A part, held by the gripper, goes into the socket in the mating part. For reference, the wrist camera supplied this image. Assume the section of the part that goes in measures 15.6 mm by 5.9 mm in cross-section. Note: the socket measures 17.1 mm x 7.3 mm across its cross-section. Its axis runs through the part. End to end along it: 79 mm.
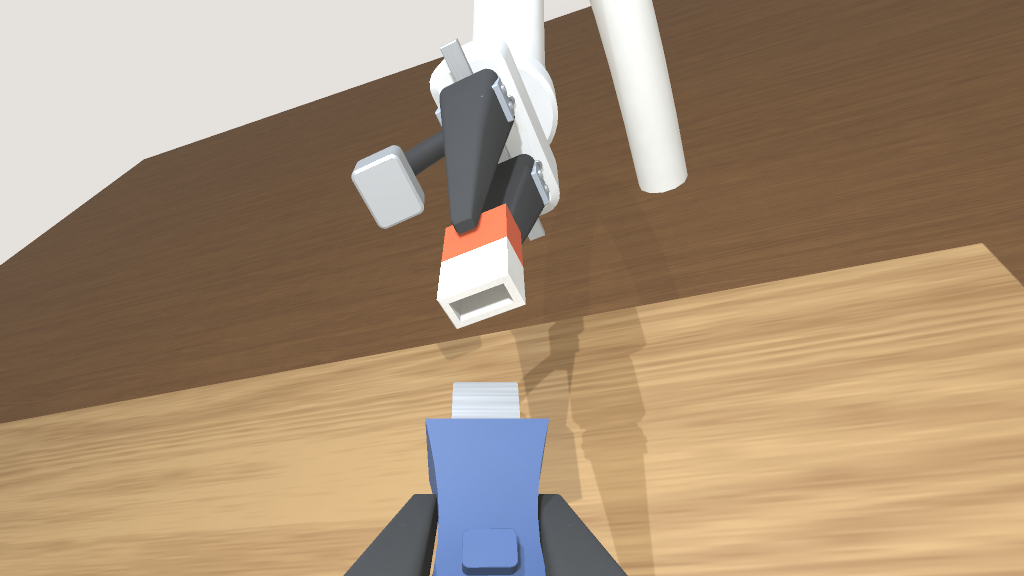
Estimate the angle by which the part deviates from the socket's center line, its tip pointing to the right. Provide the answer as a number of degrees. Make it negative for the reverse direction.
-1
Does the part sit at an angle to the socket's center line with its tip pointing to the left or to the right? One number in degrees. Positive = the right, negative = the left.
-1
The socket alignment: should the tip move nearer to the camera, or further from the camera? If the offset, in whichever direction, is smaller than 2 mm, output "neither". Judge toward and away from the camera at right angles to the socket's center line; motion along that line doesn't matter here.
Nearer
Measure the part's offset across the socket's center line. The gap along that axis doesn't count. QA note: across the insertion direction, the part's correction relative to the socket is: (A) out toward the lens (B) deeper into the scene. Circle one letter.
A
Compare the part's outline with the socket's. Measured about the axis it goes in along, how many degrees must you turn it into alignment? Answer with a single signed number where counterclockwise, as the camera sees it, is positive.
+27 degrees
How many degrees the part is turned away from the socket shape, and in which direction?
27° clockwise
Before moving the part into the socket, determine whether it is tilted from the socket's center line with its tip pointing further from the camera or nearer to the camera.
Nearer
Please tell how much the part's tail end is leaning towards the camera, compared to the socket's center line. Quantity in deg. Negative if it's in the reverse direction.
-2
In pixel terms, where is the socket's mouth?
(481, 302)
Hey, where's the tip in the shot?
(485, 389)
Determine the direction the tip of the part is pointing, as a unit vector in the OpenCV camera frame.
[-0.04, -0.64, 0.77]
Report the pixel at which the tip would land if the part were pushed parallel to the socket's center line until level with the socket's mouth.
(486, 312)
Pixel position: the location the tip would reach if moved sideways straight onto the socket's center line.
(479, 379)
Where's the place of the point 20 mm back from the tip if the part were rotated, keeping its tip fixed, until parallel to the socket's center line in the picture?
(484, 457)
